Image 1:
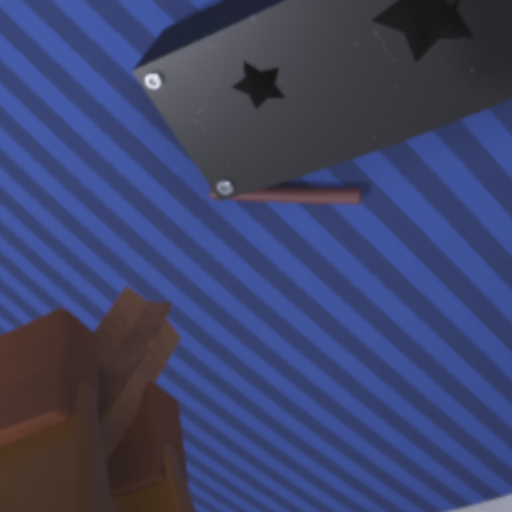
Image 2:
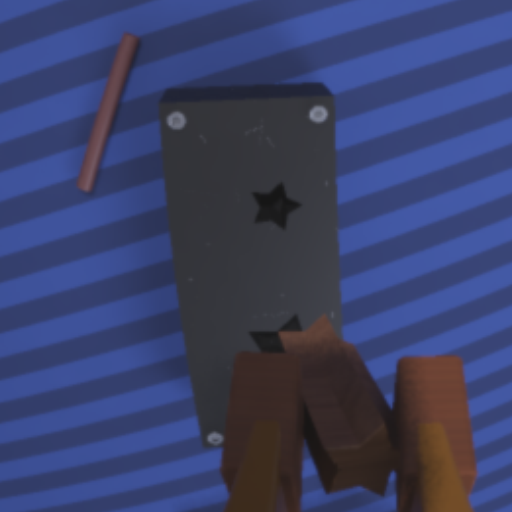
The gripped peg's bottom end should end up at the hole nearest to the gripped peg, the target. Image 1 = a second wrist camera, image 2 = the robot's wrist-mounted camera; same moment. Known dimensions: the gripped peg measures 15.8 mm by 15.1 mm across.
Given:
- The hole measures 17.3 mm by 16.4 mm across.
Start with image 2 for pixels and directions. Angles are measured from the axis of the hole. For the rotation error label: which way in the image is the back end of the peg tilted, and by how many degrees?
Right, 5°
